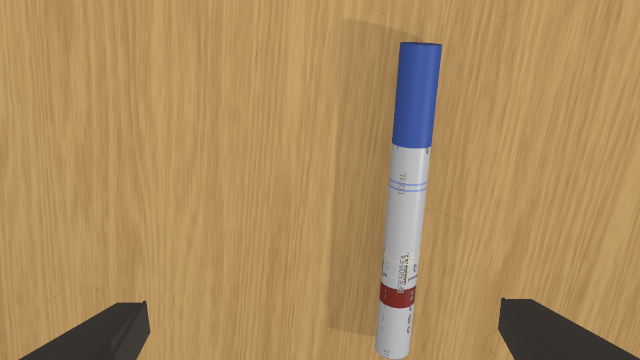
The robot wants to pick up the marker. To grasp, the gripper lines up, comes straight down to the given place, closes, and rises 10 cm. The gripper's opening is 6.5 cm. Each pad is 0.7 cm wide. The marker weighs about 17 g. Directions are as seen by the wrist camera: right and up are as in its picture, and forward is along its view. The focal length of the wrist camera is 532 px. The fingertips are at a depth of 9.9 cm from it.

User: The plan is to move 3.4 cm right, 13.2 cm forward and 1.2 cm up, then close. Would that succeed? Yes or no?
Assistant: Yes

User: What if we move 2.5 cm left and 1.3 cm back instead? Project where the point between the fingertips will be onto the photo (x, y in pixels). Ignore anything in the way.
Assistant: [169, 334]

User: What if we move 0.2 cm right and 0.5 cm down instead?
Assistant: [334, 341]

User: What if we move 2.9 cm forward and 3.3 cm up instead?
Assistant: [322, 146]

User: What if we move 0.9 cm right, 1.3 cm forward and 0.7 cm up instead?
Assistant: [364, 265]
